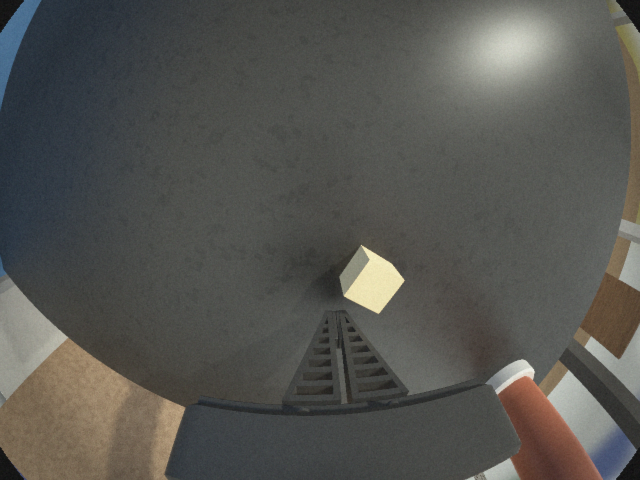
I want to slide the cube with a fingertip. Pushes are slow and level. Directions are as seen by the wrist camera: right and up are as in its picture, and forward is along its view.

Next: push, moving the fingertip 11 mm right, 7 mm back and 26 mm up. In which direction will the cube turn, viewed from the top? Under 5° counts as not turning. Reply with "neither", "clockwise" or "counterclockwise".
clockwise

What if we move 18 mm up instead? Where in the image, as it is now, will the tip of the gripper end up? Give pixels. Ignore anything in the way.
(335, 287)
